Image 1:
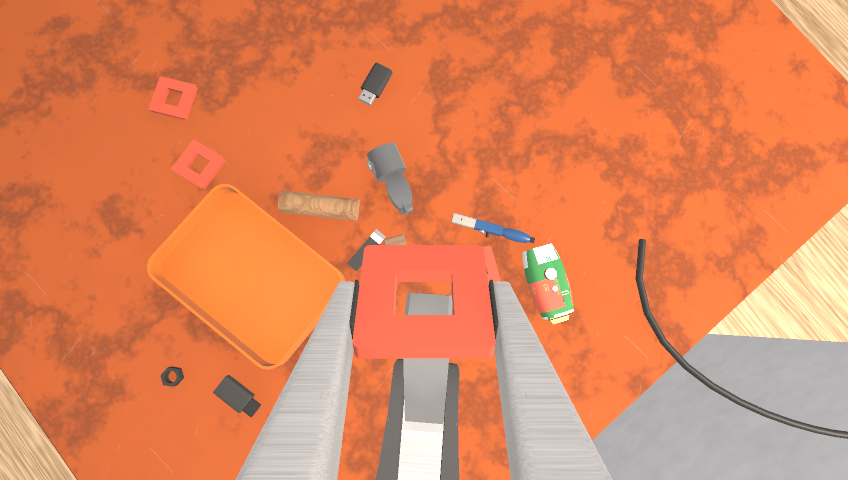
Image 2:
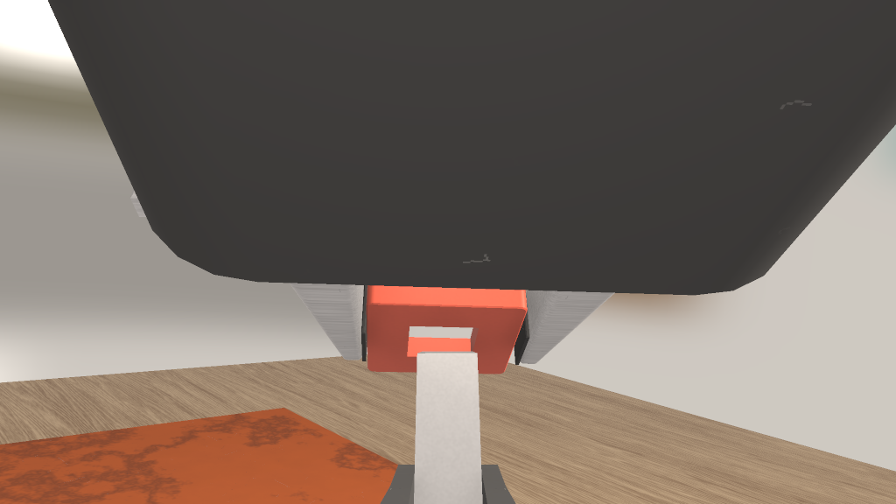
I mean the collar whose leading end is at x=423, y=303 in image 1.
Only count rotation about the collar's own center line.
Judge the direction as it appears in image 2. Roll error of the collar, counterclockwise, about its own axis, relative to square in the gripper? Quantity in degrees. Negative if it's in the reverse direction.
0
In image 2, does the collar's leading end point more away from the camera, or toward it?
toward
